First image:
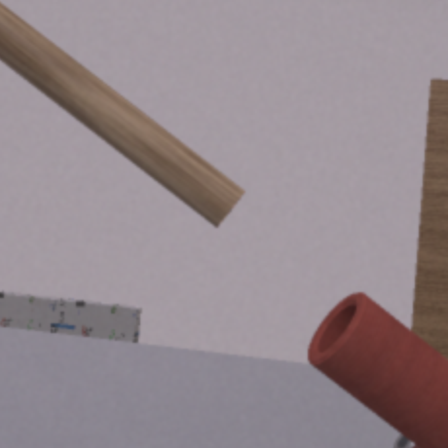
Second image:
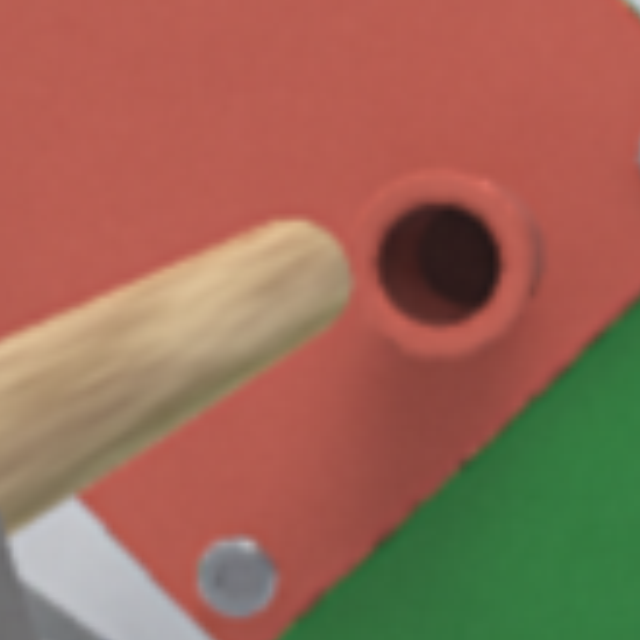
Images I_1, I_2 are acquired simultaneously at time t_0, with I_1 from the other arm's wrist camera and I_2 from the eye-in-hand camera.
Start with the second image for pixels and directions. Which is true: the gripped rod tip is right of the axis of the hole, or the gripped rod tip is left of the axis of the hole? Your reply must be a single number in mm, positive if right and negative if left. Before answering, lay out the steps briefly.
Leading end at (293, 279), hole at (438, 265)
Gap along the axis ≈ 19.0 mm
Pushed straight in, it lands at (337, 269)
Its miss has a component of 100.6 px left
Scale that way ≈ 16.69 px/mm
Offset = 100.6 / 16.69 = 6.0 mm
So: -6.0
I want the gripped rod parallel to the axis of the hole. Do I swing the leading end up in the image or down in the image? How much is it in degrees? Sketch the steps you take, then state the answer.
Leading end at (293, 279)
30 mm back along its center line: (65, 402)
If it were straight, that would be at (177, 305)
The difference has a component of 102.6 px down in the image
At about 27.03 px/mm, that's 102.6 / 27.03 = 3.8 mm
Its back end leans asin(3.8 / 30) = 7° that way, so its leading end points up in the image
So: 7 degrees down
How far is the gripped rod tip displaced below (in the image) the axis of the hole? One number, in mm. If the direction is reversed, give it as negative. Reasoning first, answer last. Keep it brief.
Leading end at (293, 279), hole at (438, 265)
Gap along the axis ≈ 19.0 mm
Pushed straight in, it lands at (337, 269)
Its miss has a component of 4.9 px down in the image
Scale that way ≈ 16.69 px/mm
Offset = 4.9 / 16.69 = 0.3 mm
So: 0.3
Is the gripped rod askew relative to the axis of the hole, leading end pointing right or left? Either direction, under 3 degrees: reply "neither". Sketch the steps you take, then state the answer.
Leading end at (293, 279)
30 mm back along its center line: (65, 402)
If it were straight, that would be at (177, 305)
The difference has a component of 114.6 px left
At about 26.45 px/mm, that's 114.6 / 26.45 = 4.3 mm
Its back end leans asin(4.3 / 30) = 8° that way, so its leading end points right
So: right
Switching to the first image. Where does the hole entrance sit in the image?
(334, 326)
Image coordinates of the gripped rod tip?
(231, 209)
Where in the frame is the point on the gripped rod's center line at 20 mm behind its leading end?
(109, 115)
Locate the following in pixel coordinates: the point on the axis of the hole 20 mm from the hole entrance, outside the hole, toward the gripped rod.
(212, 230)
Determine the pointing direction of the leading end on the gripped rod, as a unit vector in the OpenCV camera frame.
[0.79, 0.61, -0.04]
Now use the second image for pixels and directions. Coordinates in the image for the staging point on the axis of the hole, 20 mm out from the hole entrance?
(409, 275)
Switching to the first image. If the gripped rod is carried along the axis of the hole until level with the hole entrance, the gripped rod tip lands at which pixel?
(342, 297)
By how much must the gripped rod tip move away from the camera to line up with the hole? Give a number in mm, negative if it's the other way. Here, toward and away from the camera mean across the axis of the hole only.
-4.9
